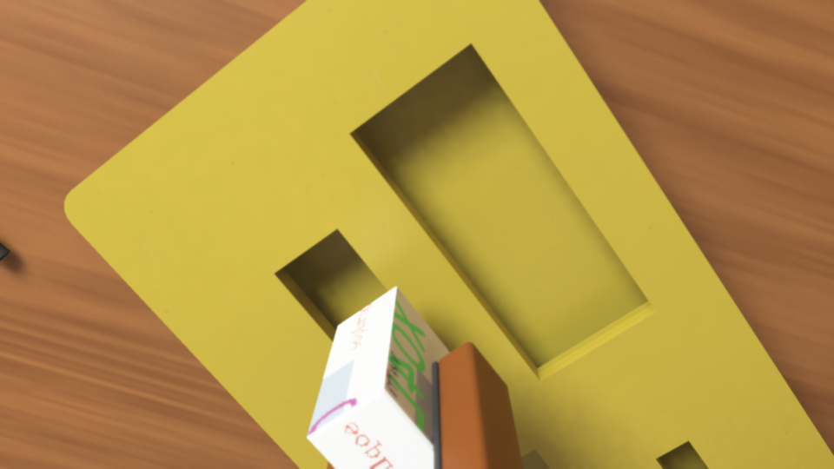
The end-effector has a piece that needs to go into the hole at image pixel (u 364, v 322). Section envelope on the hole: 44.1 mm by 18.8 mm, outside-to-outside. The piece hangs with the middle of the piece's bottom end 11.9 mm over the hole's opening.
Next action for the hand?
Move the piece 14.9 mm left and 4.9 mm towards the camera. Then push it straight in.
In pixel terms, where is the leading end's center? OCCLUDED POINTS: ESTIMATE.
x=423, y=373
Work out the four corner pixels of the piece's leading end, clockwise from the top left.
x=341, y=325, x=396, y=288, x=502, y=419, x=449, y=451
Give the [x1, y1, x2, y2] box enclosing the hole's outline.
[273, 228, 451, 407]
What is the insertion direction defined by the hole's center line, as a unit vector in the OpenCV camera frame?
[0.02, -0.34, 0.94]
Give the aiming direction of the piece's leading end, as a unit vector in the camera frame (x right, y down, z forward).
[0.02, -0.34, 0.94]
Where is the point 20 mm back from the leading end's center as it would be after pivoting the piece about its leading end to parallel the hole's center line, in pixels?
x=422, y=425
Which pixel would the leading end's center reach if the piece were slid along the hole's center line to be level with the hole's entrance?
x=424, y=347
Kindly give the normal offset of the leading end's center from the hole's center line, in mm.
15.7
